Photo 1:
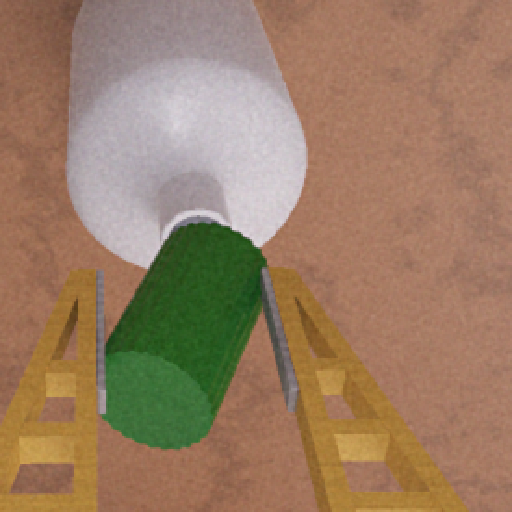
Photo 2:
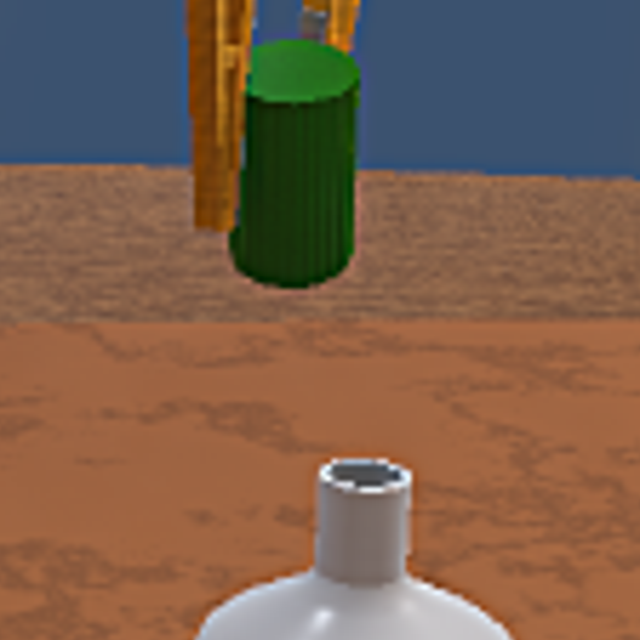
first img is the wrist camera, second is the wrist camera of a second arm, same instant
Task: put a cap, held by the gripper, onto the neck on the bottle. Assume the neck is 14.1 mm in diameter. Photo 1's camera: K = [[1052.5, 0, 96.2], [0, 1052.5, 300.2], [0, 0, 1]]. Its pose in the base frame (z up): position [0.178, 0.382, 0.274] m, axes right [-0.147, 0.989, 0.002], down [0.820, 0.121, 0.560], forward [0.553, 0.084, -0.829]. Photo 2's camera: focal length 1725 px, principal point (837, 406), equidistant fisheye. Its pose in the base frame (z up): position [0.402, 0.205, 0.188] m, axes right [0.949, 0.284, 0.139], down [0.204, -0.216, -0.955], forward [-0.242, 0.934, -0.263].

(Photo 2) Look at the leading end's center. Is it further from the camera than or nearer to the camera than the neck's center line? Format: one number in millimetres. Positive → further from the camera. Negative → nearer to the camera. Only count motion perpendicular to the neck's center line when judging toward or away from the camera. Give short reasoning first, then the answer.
Photo 2: leading end at (291, 252), neck at (365, 473)
Photo 1: leading end at (214, 270), neck at (197, 242)
Let g be the gap along the axis, d the offset away from photo 2's camera, and s the offset to the right in photo 2
s ≈ -13.0 mm
In photo 2 it looks 31.7 mm out along the axis: 0.94 g + 0.33 d + 0.01 s = 31.7
In photo 1 it looks 2.0 mm across the axis (right is positive): 0.97 d + 0.22 s = 2.0
Solving: g = 32.1 mm, d = 5.0 mm
Answer: +5.0

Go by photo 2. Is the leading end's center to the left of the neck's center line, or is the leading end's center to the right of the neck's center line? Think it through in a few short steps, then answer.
Leading end at (291, 252), neck at (365, 473)
Gap along the axis ≈ 31.9 mm
Pushed straight on, it lands at (280, 458)
Its miss has a component of 85.9 px to the left
Scale that way ≈ 6.59 px/mm
Offset = 85.9 / 6.59 = 13.0 mm
Answer: Left

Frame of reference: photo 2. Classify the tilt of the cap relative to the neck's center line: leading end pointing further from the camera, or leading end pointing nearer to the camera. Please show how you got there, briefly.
If it were straight, the cap would be seen about 78° from end-on
It's seen about 55° from end-on
Its back end leans 78 - 55 = 23° nearer to the camera, so its leading end points further from the camera
Answer: Further

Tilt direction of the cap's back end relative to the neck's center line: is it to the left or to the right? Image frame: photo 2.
Left
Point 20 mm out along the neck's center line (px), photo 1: (206, 301)
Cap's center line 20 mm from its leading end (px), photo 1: (173, 352)
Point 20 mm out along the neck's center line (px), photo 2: (373, 345)
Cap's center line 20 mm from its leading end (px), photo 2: (292, 136)
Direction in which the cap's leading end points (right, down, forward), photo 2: [-0.19, 0.77, 0.61]
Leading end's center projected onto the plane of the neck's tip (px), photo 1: (198, 176)

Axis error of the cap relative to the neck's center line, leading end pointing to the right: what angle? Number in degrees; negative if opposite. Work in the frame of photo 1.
+23

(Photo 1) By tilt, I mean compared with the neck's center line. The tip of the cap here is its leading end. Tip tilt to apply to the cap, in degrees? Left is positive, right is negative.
+23°
